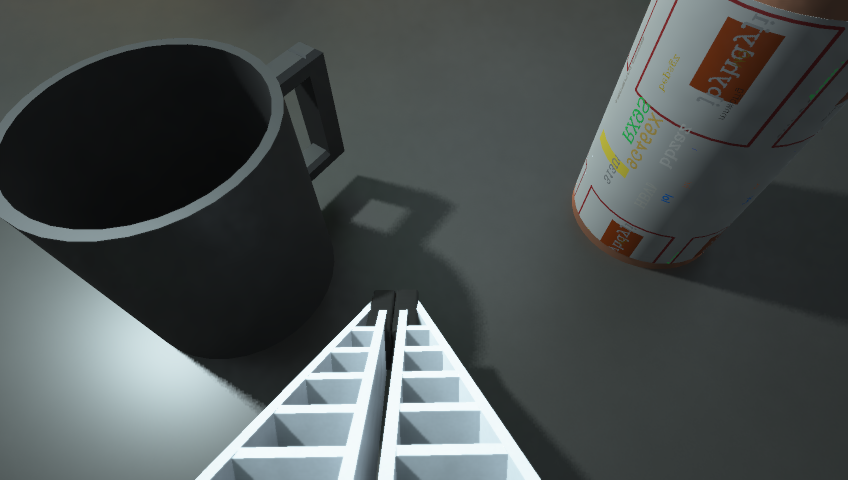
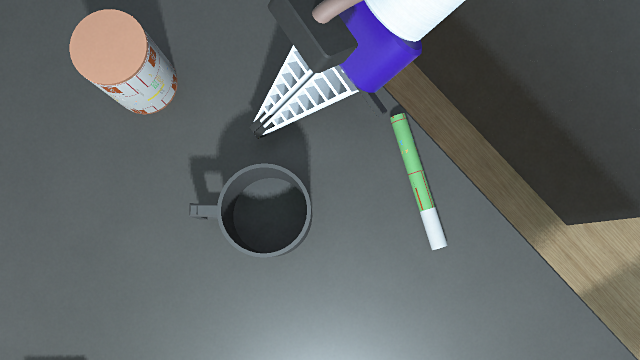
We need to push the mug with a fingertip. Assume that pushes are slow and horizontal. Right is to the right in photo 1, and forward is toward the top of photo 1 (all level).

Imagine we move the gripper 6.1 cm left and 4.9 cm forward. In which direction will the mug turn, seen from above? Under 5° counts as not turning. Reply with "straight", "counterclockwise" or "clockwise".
counterclockwise

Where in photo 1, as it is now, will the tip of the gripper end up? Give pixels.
[250, 197]

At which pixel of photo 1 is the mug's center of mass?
[221, 212]

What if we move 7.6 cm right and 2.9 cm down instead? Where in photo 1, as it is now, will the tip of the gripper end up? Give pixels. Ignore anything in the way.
[591, 337]

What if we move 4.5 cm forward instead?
[400, 203]

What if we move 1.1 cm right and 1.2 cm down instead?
[428, 320]

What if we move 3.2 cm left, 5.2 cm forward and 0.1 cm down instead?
[323, 191]

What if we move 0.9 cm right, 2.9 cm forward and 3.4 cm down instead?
[422, 280]

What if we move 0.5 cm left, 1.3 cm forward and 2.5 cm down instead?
[388, 303]
